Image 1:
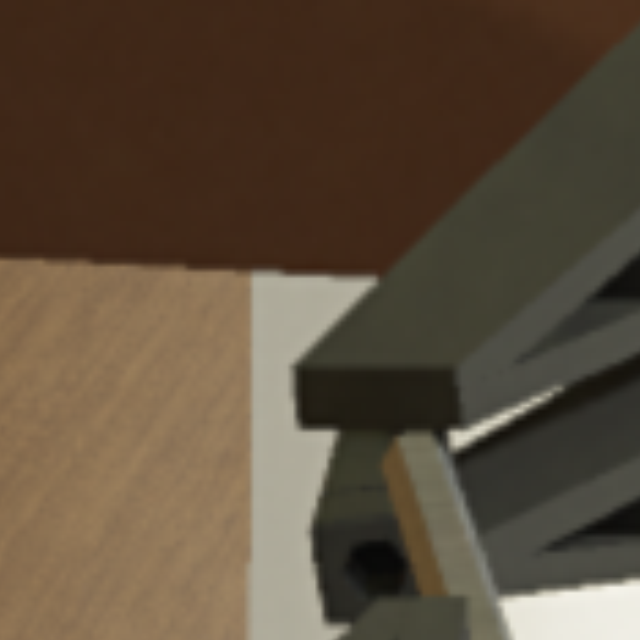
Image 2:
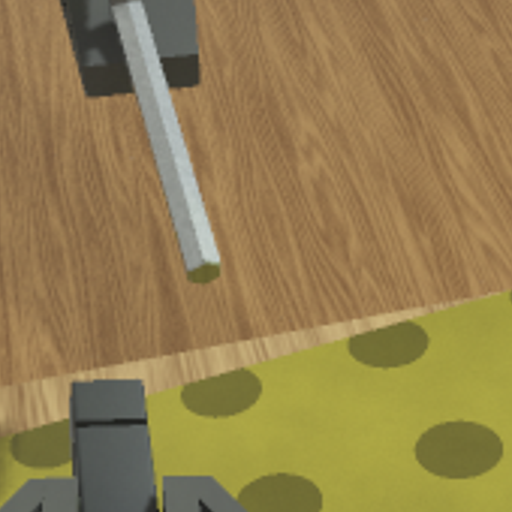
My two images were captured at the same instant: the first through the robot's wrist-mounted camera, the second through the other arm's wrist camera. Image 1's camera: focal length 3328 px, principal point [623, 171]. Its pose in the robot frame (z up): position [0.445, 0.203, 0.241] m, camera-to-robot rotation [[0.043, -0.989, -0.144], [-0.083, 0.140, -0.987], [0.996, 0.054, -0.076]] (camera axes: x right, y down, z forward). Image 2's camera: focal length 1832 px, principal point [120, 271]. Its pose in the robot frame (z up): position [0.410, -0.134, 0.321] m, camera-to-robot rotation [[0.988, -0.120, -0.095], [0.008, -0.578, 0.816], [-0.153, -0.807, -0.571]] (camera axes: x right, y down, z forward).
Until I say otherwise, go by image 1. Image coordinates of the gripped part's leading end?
[414, 459]

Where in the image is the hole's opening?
[375, 570]

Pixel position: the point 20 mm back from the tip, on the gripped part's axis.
[463, 608]

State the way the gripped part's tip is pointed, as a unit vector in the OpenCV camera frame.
[-0.19, -0.31, 0.93]

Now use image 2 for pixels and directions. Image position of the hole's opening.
[105, 405]

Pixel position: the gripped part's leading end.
[204, 274]

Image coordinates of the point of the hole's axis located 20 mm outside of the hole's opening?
[92, 272]

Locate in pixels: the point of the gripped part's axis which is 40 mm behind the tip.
[126, 9]

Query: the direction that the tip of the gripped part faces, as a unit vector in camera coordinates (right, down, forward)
[0.19, 0.75, -0.63]

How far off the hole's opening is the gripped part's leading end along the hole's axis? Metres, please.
0.0134 m

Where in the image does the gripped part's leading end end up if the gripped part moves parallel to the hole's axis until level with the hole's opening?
[220, 364]

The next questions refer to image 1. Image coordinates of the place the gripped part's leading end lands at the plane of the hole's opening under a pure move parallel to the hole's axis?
[426, 394]

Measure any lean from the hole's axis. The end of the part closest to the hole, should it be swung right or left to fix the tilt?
It should be swung right.

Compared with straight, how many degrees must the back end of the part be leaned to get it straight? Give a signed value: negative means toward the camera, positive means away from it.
-4°

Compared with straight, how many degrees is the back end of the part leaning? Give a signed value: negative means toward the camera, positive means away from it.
+4°

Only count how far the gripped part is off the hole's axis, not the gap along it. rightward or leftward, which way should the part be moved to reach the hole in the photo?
leftward

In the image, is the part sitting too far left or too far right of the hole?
Right

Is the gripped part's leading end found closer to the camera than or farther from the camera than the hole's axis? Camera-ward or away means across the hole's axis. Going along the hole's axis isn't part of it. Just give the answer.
Closer

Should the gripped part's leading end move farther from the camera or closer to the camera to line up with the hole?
Farther

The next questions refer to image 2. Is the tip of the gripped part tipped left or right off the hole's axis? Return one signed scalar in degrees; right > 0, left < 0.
6

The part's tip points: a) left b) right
b
